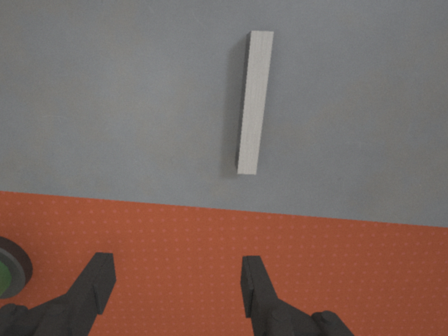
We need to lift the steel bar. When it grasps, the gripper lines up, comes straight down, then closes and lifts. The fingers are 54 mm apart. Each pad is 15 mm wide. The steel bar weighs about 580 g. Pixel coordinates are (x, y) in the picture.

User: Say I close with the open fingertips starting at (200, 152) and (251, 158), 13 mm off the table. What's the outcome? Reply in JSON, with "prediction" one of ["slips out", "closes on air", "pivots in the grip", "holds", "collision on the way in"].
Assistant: {"prediction": "collision on the way in"}
